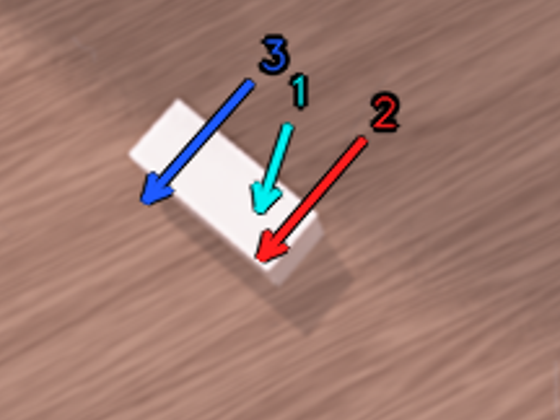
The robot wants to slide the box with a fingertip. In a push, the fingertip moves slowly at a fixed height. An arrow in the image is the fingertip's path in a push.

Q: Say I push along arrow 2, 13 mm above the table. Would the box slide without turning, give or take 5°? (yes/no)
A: no
